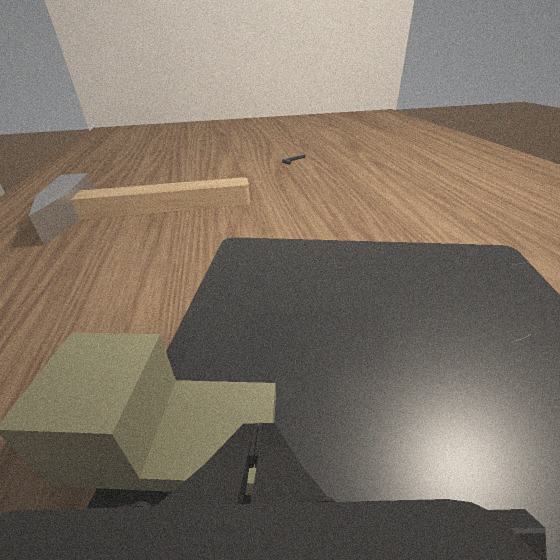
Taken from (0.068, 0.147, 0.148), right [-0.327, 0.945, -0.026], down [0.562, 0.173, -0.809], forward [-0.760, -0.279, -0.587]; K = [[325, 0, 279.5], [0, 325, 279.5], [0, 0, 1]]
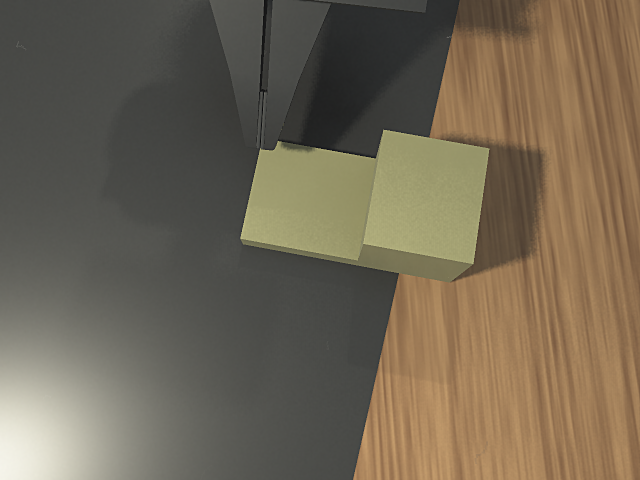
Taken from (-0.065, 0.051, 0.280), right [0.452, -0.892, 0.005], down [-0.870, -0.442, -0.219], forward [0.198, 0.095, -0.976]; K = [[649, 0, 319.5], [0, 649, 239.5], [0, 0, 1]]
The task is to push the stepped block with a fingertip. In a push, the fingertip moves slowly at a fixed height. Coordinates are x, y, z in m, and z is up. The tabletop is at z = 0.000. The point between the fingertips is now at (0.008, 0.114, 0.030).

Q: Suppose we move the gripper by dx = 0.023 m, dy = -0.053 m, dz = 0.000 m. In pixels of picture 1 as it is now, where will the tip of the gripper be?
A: (104, 441)

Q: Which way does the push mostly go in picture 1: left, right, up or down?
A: left

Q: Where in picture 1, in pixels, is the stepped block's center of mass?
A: (134, 413)

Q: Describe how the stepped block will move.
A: It slides, and turns clockwise by about 20° (seen from above).

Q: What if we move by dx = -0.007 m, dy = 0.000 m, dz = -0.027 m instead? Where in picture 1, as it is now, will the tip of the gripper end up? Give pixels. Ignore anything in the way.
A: (268, 447)

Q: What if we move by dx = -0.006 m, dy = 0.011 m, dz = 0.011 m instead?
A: (290, 406)

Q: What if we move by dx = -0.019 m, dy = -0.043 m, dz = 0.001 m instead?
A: (187, 360)
